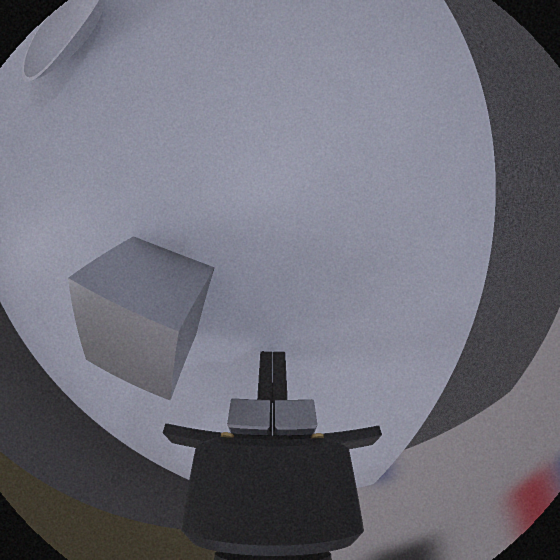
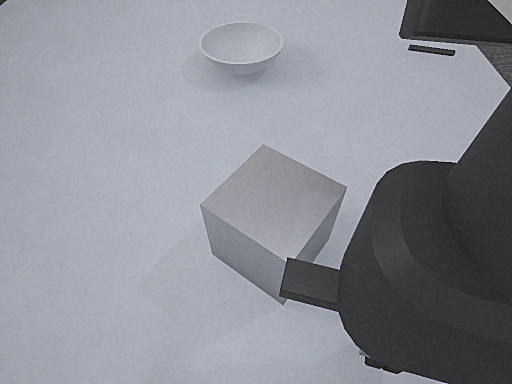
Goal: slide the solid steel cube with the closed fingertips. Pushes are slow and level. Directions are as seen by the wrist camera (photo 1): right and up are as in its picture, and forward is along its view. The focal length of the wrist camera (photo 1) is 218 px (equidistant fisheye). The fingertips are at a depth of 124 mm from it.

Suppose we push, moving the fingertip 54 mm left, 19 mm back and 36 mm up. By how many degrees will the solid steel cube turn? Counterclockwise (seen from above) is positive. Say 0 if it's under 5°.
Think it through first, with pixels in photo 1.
The push goes from (272, 358) to (169, 301).
In photo 1, it goes mostly left.
The center of mass is at (144, 314). Projected to the push's height, it's at (159, 295).
The push's line passes through the center of mass.
Pushing left, through the center of mass, slides it with almost no turn.
Answer: 0
